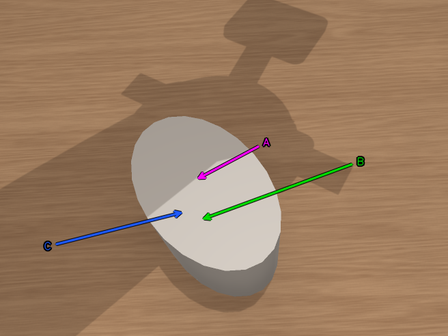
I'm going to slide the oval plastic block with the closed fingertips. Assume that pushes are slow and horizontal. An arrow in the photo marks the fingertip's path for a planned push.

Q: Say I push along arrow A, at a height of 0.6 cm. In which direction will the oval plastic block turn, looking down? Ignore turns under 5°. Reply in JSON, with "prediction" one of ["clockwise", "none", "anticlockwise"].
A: {"prediction": "anticlockwise"}
